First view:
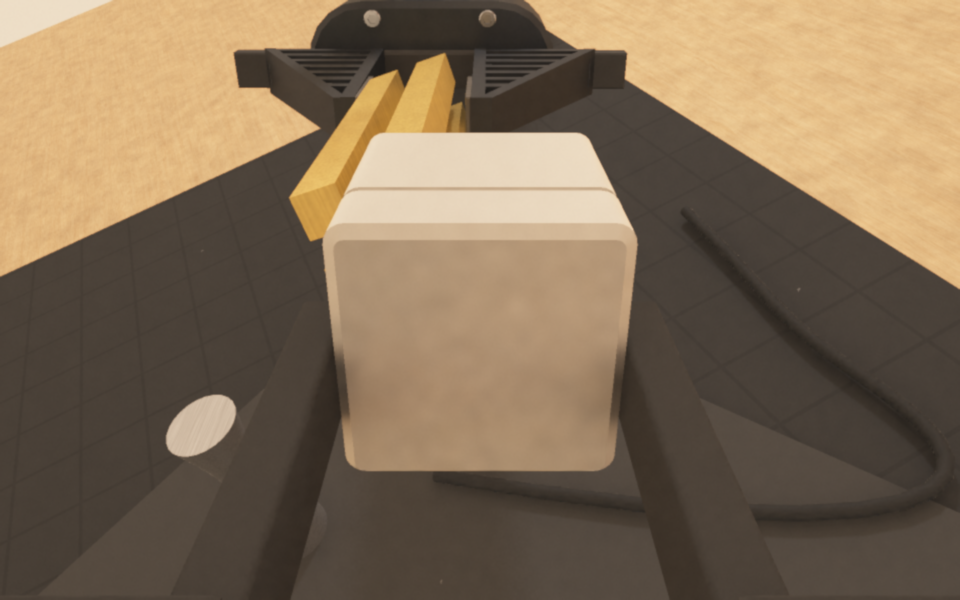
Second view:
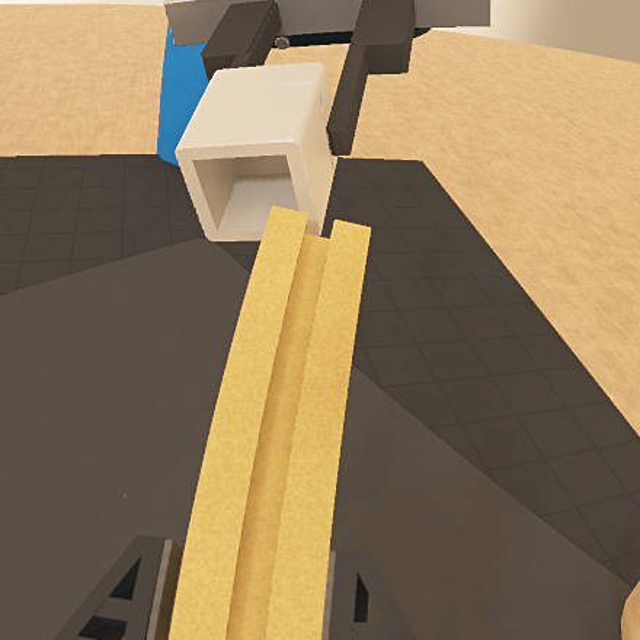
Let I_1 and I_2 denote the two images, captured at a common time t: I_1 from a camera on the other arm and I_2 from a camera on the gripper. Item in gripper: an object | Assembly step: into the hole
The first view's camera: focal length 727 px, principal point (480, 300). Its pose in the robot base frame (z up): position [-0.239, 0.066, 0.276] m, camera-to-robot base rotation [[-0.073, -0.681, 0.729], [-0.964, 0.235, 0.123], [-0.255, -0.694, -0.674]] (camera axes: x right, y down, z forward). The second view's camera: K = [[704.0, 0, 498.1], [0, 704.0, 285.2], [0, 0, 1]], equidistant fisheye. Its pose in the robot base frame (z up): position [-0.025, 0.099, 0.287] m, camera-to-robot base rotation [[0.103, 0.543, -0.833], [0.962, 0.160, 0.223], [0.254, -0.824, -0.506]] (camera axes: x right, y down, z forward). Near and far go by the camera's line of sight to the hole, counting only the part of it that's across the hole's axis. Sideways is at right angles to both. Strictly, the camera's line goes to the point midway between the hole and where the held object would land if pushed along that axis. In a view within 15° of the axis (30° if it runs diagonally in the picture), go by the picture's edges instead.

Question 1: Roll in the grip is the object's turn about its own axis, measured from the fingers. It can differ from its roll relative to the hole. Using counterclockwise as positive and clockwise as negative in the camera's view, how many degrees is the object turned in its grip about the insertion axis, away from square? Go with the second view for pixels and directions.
-19°
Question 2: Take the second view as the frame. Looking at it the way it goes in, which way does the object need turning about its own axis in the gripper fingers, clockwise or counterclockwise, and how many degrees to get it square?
19° counterclockwise
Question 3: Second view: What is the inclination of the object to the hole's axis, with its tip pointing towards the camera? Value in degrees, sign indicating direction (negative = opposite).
0
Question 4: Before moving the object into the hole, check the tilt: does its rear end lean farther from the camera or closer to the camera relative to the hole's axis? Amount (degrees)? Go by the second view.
0°
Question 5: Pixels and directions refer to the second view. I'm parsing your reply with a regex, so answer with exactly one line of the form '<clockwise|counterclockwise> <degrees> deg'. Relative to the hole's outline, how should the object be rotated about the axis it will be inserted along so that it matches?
counterclockwise 19 deg
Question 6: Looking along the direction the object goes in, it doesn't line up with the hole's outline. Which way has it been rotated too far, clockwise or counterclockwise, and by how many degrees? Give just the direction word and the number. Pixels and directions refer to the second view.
clockwise 19
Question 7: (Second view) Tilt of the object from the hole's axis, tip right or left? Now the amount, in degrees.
Right, 1°
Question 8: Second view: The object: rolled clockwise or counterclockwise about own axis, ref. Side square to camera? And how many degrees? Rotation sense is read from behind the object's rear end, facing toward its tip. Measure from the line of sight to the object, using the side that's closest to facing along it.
Counterclockwise, 1°
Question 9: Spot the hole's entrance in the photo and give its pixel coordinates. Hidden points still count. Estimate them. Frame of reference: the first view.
(480, 236)
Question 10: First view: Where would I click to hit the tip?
(377, 237)
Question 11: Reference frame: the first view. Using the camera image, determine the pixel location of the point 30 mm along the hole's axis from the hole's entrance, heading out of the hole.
(480, 168)
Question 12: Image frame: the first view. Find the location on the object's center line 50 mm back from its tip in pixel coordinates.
(408, 143)
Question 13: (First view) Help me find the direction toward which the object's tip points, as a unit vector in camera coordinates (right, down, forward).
[-0.01, 0.48, -0.88]
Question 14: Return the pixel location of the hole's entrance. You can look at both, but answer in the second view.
(249, 195)
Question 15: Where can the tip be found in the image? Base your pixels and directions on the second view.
(314, 251)
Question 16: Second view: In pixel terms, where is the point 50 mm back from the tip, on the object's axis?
(270, 471)
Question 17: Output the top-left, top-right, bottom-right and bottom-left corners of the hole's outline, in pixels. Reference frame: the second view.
(192, 160), (285, 154), (304, 228), (217, 231)
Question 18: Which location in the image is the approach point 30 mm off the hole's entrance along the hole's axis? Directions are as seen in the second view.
(215, 301)
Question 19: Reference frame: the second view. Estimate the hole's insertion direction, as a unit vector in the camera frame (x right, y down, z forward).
[-0.03, -0.75, 0.66]
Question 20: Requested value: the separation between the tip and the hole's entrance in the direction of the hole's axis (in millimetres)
12.2 mm
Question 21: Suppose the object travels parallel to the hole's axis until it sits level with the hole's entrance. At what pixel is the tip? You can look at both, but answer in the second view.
(322, 210)
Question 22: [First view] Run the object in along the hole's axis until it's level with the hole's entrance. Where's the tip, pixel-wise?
(366, 271)
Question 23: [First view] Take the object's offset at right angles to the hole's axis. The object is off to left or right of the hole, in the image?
Left
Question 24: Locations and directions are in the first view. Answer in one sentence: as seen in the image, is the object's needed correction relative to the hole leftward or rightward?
Its needed correction is rightward.
